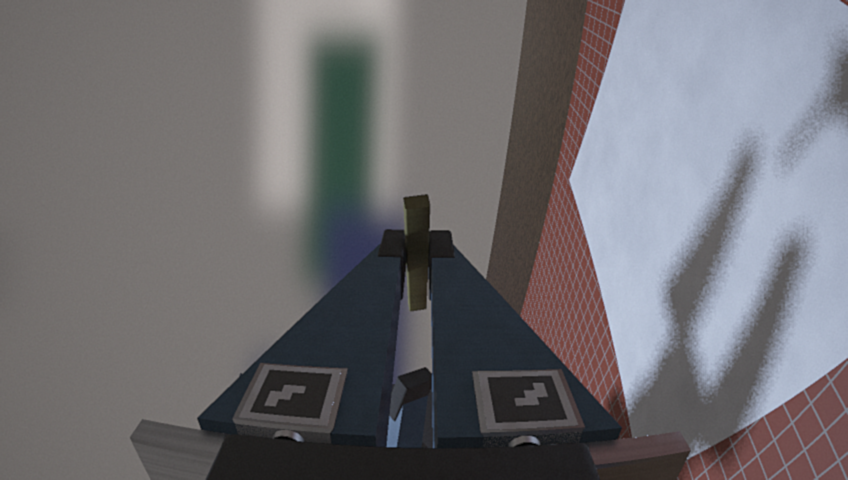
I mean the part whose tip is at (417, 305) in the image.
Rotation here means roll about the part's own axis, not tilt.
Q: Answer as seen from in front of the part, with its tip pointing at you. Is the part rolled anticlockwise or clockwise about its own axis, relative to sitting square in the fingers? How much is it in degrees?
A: 10° clockwise
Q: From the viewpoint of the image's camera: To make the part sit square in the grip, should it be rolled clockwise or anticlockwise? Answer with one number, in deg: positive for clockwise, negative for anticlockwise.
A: 10
